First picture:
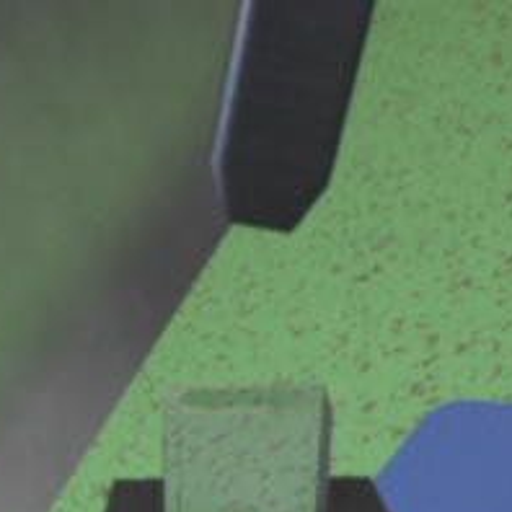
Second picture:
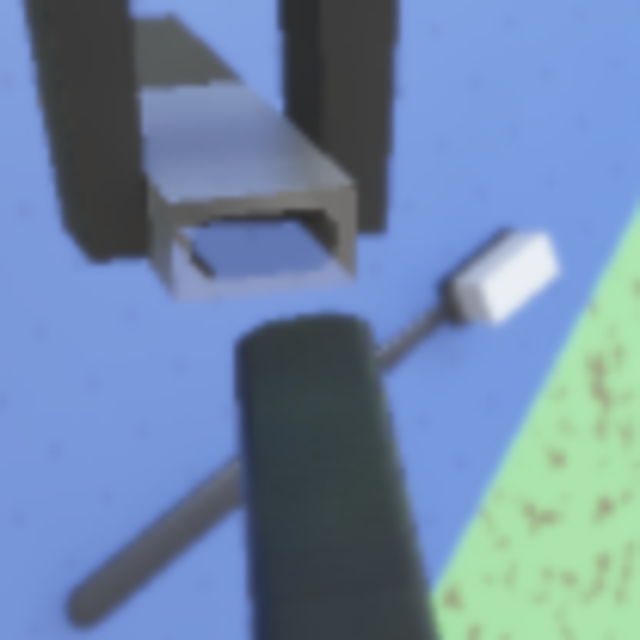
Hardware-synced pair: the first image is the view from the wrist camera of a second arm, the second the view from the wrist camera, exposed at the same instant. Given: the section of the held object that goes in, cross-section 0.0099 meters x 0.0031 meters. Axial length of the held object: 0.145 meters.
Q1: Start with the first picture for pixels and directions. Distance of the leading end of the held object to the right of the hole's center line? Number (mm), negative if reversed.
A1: 0.4
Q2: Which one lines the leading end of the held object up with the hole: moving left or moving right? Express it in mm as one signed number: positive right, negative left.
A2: -0.4
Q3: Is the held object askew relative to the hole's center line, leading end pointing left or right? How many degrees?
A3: Left, 11°
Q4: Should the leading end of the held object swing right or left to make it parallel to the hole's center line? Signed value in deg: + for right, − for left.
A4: 11
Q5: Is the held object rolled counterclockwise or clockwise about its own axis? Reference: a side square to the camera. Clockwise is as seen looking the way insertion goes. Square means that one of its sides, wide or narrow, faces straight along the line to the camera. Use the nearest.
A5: Counterclockwise
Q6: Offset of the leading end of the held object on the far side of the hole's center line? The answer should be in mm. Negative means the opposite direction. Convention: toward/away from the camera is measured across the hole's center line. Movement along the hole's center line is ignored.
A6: 2.3
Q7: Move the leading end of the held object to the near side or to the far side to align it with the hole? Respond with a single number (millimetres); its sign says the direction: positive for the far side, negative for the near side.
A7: -2.3
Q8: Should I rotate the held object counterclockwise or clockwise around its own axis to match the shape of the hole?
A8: Clockwise
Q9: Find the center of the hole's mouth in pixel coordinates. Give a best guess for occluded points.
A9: [245, 397]
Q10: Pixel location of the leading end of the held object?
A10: [256, 225]
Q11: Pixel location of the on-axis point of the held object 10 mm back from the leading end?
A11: [287, 85]
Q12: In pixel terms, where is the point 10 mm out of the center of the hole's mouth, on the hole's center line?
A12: [249, 275]
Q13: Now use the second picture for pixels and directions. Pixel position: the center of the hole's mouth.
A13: [264, 244]
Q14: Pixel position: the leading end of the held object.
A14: [301, 328]
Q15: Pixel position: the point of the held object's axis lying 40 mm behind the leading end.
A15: [331, 540]
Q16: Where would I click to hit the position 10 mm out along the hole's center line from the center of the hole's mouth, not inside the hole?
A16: [297, 281]
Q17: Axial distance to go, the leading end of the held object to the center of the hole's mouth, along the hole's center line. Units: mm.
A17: 13.2 mm
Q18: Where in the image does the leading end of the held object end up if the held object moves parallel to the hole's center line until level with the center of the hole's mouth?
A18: [258, 276]
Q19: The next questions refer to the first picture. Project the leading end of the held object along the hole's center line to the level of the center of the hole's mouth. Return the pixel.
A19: [251, 388]
